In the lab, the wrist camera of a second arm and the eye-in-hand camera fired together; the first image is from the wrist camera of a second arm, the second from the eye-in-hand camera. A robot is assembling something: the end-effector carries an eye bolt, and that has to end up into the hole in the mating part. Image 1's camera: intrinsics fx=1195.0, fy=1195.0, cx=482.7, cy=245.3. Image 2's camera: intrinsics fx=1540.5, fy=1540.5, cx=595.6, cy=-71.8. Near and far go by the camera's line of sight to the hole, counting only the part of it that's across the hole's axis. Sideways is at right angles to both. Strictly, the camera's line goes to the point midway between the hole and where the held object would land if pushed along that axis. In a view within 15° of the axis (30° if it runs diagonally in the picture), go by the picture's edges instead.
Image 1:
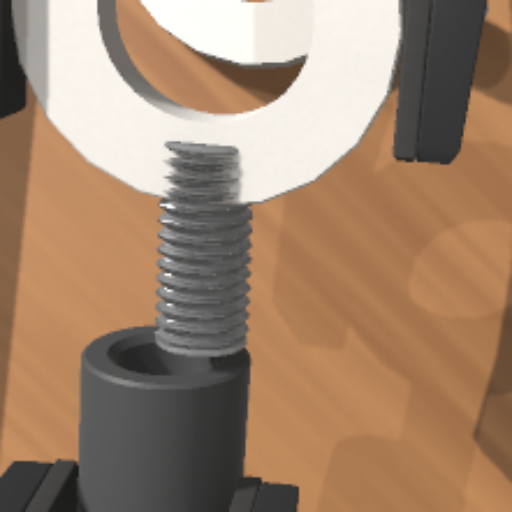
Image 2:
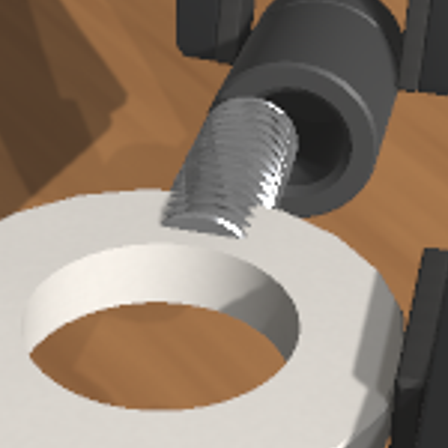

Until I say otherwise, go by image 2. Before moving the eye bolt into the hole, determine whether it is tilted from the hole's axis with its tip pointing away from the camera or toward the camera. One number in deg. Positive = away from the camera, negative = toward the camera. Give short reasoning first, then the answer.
If it were straight, the eye bolt would be seen about 30° from end-on
It's seen about 31° from end-on
Its tail end leans 31 - 30 = 1° away from the camera, so its tip points toward the camera
=> -1

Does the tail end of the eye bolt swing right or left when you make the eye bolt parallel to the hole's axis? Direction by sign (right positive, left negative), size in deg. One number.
-2
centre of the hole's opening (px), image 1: [167, 353]
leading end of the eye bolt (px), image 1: [201, 343]
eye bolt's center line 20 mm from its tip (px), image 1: [207, 160]
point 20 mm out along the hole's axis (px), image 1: [175, 174]
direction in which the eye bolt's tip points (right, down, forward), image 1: [-0.09, 0.97, 0.25]
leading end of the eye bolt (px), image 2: [250, 137]
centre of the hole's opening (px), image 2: [290, 143]
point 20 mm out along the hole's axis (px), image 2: [246, 244]
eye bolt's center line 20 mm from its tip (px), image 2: [204, 247]
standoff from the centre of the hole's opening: 1.9 mm
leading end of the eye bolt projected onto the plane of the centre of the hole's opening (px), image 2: [254, 129]
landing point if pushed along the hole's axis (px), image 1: [200, 359]
